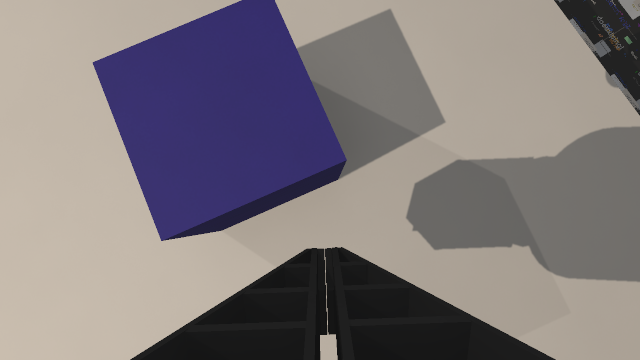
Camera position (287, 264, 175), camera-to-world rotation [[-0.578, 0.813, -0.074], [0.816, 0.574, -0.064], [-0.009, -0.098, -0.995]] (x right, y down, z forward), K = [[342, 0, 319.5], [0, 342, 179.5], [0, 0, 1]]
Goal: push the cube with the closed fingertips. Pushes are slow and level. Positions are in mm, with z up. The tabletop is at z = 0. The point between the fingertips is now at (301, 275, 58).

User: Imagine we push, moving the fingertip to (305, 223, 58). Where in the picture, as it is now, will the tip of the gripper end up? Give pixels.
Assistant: (193, 187)

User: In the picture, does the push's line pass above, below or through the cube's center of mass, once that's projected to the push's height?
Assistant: Below it

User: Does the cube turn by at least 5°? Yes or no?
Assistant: Yes

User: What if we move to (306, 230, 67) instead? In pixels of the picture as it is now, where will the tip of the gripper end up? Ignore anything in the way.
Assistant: (200, 200)

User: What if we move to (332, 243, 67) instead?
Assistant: (183, 294)
